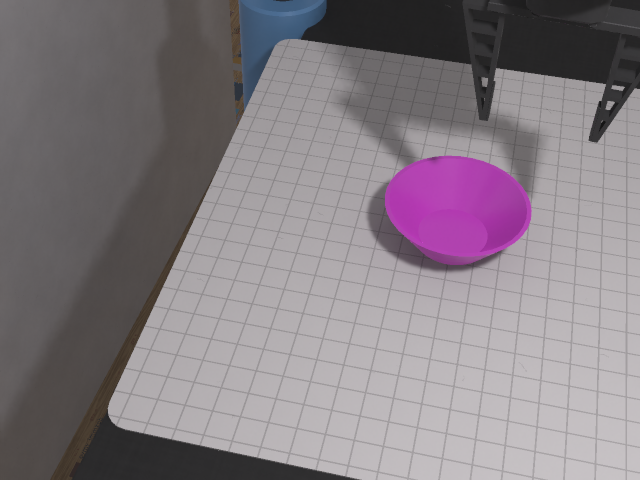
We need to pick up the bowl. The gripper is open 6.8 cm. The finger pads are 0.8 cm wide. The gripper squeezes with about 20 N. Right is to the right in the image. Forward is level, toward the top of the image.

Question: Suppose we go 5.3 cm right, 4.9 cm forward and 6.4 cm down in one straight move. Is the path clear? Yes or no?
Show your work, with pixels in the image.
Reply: Path of the gripper's tip: [538, 127] to [582, 154]
Height above the table: 12.4 cm to 6.0 cm
Nothing is in the way.
Answer: Yes
